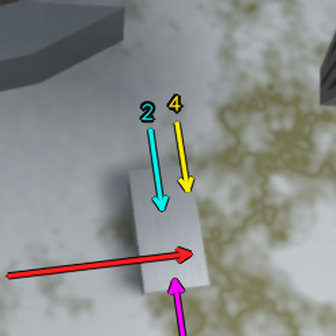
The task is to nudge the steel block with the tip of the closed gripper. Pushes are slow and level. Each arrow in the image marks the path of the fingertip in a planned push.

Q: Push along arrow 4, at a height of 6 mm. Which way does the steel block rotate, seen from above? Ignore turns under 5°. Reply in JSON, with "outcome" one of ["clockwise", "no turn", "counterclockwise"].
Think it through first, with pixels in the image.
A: The push goes from [177, 123] to [187, 190].
In the image, it goes mostly down.
The center of mass is at [165, 231].
The push's line passes right of the center of mass.
Pushing down, right of the center of mass, turns it clockwise.
Answer: {"outcome": "clockwise"}
